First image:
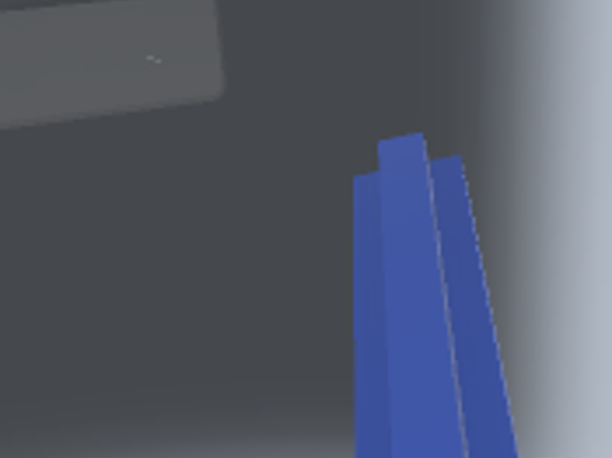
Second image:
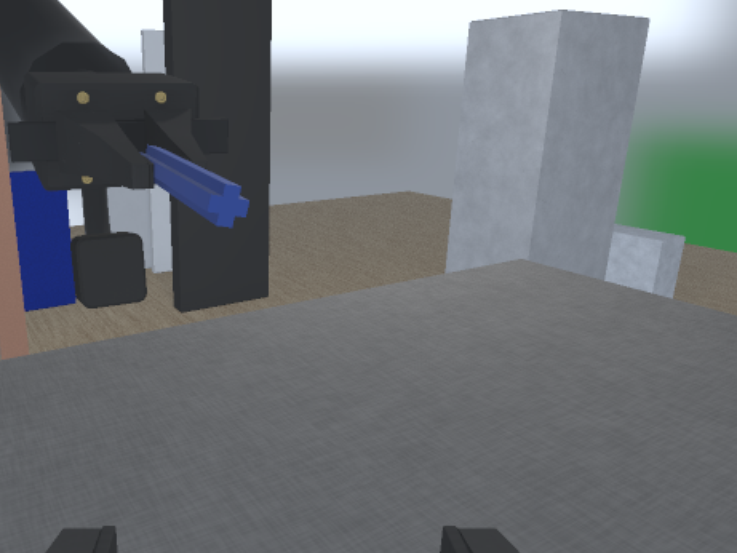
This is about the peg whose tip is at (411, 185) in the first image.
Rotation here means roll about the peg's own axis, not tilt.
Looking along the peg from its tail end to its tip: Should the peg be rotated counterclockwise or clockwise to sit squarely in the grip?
clockwise

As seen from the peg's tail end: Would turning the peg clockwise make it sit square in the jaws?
yes

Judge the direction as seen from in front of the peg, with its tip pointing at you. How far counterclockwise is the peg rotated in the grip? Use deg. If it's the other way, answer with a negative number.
-13
